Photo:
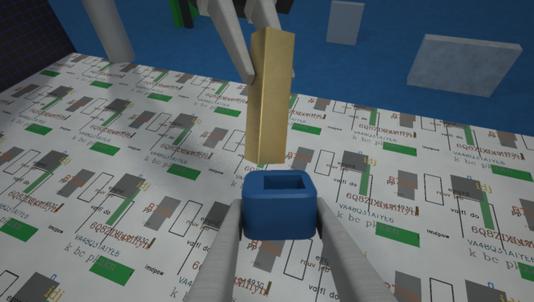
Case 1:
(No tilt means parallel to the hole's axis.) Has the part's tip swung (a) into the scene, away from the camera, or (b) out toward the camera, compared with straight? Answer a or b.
b
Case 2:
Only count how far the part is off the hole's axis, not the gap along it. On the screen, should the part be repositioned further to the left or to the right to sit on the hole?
It should be repositioned further to the right.
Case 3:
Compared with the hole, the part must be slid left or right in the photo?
Right
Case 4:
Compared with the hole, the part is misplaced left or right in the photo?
Left
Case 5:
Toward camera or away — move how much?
32.4 mm toward the camera.
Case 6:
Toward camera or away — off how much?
32.4 mm away from the camera.
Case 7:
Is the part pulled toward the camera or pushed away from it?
pushed
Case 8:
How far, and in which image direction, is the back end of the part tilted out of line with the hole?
4.8° to the right
